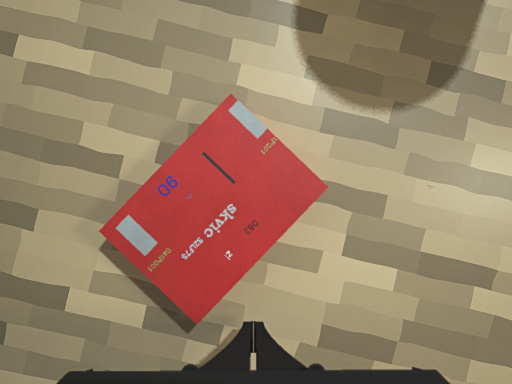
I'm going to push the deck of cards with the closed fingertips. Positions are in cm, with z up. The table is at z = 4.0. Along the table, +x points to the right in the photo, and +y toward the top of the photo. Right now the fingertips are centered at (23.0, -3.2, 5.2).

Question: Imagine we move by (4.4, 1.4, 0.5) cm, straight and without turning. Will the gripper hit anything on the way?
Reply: No

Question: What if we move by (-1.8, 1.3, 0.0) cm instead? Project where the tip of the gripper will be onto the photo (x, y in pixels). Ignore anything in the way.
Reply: (211, 298)
